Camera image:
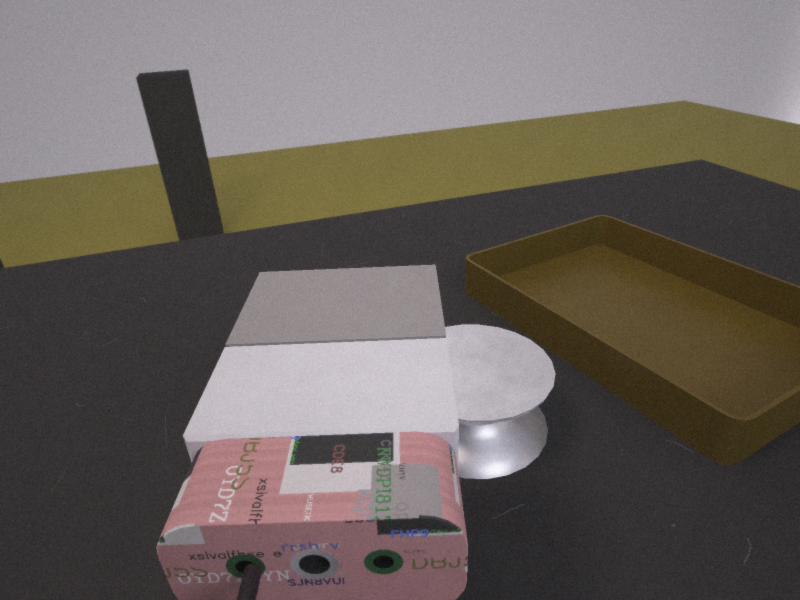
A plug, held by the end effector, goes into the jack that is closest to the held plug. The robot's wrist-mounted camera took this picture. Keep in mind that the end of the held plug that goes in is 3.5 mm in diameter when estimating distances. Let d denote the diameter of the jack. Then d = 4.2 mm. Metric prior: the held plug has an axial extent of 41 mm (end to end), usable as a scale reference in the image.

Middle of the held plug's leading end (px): (254, 567)
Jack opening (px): (245, 566)
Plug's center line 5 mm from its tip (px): (248, 592)
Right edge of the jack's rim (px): (256, 568)
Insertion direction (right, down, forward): [-0.01, -0.50, 0.87]
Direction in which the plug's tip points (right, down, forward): [0.00, -0.50, 0.87]
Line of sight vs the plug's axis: 57 deg
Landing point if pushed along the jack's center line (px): (255, 562)
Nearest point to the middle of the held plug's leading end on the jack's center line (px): (244, 572)
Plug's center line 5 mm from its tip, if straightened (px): (248, 591)

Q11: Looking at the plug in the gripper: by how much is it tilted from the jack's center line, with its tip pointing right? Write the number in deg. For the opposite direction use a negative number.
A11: 0

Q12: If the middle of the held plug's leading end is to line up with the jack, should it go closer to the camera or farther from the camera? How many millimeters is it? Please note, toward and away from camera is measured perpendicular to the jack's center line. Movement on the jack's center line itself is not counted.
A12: Farther, 2.0 mm

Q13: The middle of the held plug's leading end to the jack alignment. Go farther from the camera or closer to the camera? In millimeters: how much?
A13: Farther, 2.0 mm

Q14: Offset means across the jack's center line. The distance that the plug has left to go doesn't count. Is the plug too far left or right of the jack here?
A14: right

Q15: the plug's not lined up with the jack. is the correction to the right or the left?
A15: to the left
